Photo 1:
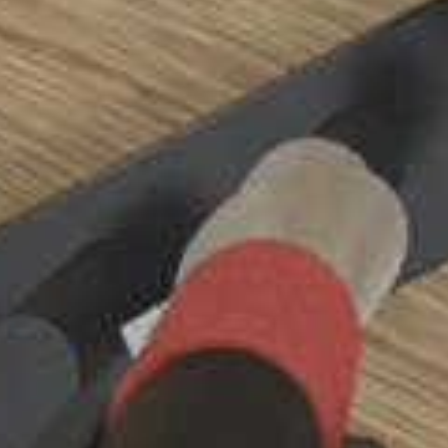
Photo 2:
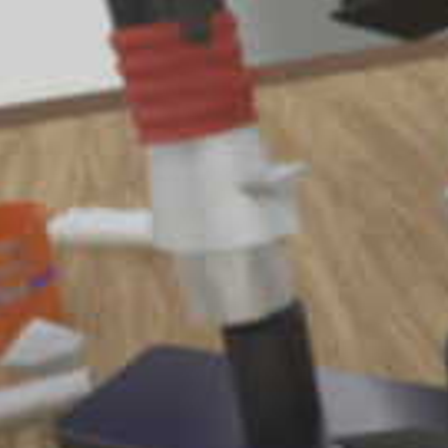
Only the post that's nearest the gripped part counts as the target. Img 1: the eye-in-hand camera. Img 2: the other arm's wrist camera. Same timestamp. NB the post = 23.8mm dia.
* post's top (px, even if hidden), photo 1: [312, 227]
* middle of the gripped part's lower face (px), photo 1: [310, 213]
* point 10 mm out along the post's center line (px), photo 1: [298, 249]
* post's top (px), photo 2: [261, 311]
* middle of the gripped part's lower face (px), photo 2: [243, 303]
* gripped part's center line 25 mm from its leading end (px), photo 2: [221, 214]
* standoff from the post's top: 4.1 mm
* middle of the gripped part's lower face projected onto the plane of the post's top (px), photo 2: [246, 316]
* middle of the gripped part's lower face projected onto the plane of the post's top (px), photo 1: [316, 205]

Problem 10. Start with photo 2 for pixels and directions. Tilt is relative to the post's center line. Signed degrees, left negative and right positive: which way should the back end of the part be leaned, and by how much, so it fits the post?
+2°

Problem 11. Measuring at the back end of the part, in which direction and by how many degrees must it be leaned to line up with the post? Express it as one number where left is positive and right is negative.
-2°

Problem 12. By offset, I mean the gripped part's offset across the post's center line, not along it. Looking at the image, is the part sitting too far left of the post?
Yes

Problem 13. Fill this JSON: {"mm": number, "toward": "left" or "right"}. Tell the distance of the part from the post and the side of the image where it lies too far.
{"mm": 4.0, "toward": "left"}

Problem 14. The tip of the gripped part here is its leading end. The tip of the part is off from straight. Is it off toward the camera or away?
toward
